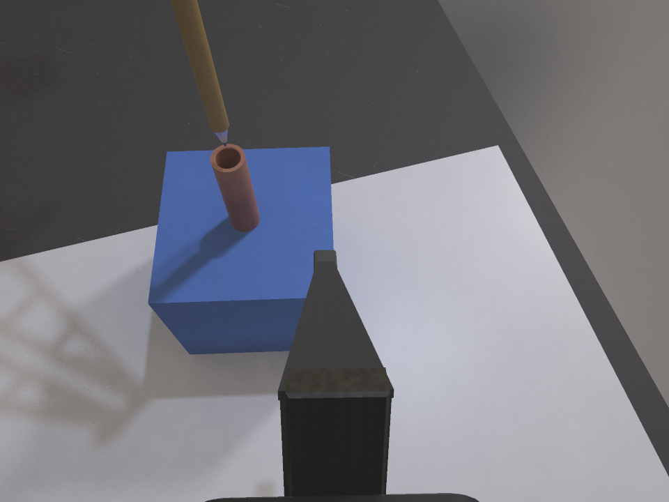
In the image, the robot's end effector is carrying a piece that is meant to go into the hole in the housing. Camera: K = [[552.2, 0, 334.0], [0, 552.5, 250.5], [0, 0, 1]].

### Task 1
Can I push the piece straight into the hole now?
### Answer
Yes. It's lined up and straight, so push it straight in.
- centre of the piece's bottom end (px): [225, 145]
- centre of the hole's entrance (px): [227, 157]
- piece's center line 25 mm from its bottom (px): [213, 103]
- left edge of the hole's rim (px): [215, 161]
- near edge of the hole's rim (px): [230, 167]
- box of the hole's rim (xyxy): [215, 147, 240, 168]
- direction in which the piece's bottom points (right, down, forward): [0.00, 0.46, 0.89]
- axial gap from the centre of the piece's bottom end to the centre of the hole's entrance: 8.2 mm
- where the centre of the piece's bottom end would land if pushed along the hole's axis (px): [228, 158]
